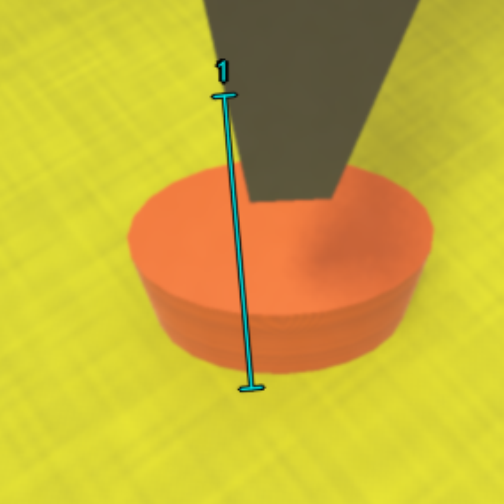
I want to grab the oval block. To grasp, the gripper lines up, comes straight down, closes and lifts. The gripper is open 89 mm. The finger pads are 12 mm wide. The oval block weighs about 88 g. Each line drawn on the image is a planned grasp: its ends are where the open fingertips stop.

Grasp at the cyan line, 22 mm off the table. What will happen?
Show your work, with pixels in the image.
Open fingertips: (224, 95) and (251, 388)
Way in: clear.
The fingers overlap it by 19 mm from their tips.
Width at the pads: 41 mm
Once gripped, the pads press on it about 5° from head-on.
Weight: about 88 g
Center of mass: (281, 272), 11 mm horizontally from the middle of where it's gripped
The pads can hold that.
Answer: It's held firmly, and lifts cleanly.
